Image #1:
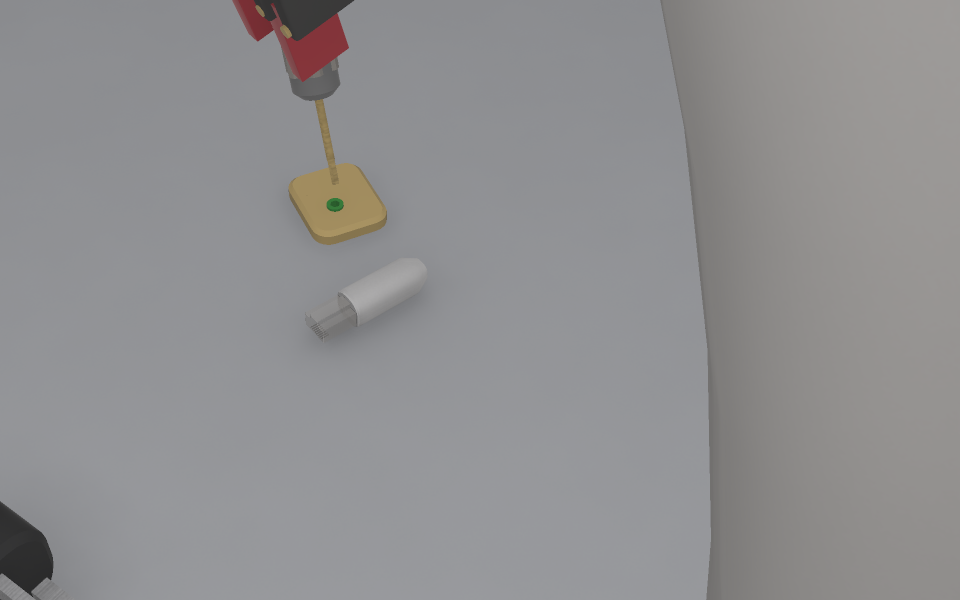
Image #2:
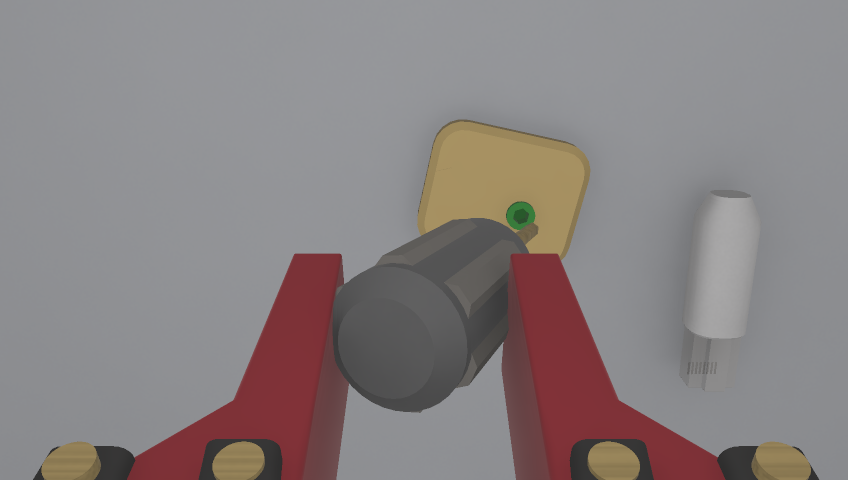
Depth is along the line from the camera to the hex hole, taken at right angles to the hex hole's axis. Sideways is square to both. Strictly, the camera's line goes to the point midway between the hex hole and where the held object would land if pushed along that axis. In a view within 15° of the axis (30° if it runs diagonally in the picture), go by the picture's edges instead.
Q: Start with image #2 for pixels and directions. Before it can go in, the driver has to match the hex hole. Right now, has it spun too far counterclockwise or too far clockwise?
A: counterclockwise
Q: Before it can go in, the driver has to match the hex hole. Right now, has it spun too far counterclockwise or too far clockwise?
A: counterclockwise
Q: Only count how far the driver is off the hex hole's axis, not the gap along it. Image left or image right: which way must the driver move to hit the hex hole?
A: Image left
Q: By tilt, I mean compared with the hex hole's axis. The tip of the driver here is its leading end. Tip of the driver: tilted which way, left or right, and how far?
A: 16° to the right
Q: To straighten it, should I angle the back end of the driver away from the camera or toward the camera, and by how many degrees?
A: Away from the camera, 15 degrees
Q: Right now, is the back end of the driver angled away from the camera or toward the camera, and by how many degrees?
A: Toward the camera, 15 degrees
